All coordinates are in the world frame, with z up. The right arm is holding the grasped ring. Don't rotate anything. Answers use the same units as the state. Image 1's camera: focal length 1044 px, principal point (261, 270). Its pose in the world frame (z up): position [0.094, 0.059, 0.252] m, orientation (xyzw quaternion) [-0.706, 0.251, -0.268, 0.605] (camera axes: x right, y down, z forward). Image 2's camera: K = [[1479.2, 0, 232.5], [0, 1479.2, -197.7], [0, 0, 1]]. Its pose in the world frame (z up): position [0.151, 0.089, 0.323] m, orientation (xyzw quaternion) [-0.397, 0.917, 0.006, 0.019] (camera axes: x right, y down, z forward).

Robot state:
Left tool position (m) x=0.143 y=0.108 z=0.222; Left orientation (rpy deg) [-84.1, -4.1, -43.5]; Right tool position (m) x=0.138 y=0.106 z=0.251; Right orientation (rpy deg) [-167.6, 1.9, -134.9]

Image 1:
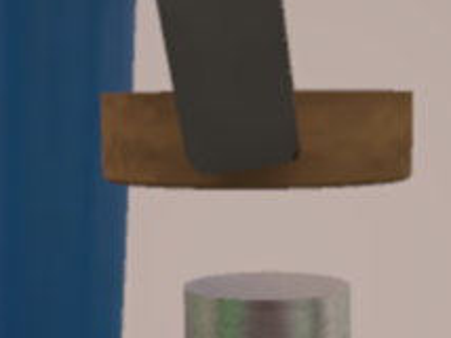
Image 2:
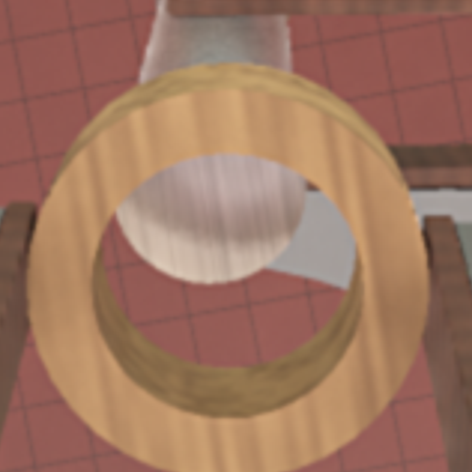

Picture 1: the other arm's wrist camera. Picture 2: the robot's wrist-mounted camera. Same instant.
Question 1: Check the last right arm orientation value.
[-167.6, 1.9, -134.9]
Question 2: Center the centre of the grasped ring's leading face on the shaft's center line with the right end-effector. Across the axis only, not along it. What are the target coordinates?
x=0.139 y=0.106 z=0.251
